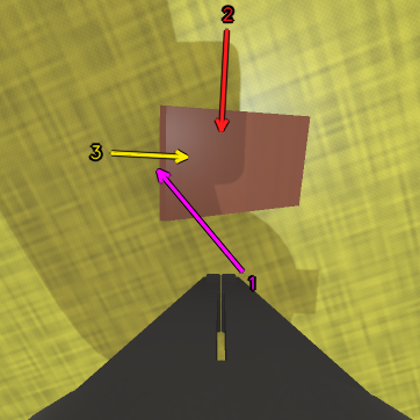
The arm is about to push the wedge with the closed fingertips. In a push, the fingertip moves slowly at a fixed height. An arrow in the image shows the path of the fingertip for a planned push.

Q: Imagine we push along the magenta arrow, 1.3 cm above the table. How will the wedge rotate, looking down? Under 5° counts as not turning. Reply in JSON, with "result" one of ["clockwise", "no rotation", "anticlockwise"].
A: {"result": "clockwise"}
